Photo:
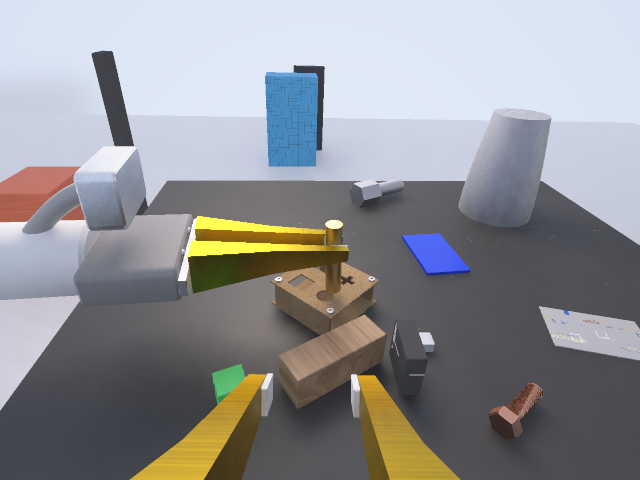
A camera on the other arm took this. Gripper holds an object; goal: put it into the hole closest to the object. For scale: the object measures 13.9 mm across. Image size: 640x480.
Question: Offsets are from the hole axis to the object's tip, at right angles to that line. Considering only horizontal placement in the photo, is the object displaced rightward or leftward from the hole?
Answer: It's displaced rightward.
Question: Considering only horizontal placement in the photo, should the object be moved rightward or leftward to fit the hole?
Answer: It should be moved leftward.
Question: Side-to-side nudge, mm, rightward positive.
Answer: -7 mm
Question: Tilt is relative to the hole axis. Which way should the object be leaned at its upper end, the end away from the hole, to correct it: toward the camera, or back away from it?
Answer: Back away from it
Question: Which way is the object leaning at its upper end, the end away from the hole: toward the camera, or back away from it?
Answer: Toward the camera
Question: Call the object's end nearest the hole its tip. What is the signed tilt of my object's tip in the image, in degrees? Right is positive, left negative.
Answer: 2°
